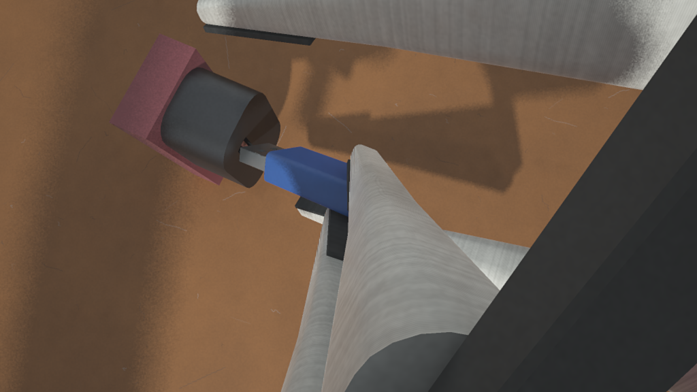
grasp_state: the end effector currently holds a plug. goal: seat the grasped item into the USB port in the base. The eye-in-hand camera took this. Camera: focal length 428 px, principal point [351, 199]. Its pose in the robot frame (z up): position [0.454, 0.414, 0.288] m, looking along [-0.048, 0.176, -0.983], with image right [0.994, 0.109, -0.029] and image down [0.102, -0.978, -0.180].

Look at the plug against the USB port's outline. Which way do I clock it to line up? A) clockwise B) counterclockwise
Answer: A
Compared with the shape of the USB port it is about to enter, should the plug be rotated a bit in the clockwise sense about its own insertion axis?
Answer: Yes
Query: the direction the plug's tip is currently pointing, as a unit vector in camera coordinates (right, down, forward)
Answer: [-0.81, -0.33, 0.48]
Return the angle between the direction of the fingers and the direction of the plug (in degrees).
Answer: 54
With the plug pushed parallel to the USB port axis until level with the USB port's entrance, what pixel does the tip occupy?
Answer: [244, 147]
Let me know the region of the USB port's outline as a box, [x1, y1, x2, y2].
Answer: [237, 136, 256, 162]
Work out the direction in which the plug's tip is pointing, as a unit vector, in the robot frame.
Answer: [-0.86, 0.32, -0.39]
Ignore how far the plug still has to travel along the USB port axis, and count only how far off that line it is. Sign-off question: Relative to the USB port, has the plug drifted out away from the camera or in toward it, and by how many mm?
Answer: In toward the camera, 3.3 mm
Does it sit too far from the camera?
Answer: No.
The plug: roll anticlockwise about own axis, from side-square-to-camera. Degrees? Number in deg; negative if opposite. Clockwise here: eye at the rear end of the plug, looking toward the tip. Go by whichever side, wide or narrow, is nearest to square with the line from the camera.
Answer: +22
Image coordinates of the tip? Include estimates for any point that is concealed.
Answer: [254, 151]
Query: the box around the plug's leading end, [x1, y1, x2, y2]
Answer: [238, 142, 268, 161]
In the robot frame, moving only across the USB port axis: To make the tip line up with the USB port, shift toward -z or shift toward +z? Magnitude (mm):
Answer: 3.3 mm -z
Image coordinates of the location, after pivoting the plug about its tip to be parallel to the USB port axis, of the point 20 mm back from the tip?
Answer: [312, 177]
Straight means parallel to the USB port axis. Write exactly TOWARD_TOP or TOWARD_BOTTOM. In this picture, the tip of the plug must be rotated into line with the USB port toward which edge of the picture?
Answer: TOWARD_TOP
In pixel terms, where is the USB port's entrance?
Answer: [247, 150]
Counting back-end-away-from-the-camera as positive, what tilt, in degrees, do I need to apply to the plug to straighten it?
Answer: 23 degrees
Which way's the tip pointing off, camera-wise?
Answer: Away from the camera.
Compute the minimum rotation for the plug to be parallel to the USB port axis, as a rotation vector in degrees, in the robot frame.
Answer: [7, 22, 2]
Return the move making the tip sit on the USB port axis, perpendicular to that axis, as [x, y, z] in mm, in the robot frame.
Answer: [0.0, 0.1, -3.3]
